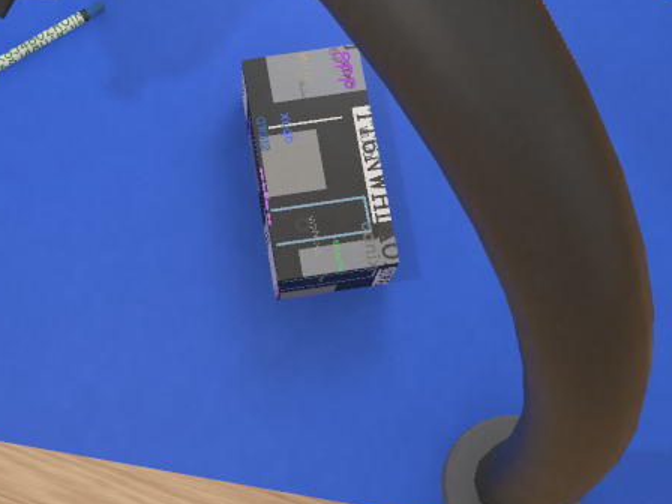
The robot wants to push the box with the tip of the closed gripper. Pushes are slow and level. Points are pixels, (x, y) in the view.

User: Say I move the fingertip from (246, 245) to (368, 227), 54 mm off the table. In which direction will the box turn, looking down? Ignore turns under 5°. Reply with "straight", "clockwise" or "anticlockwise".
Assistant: anticlockwise
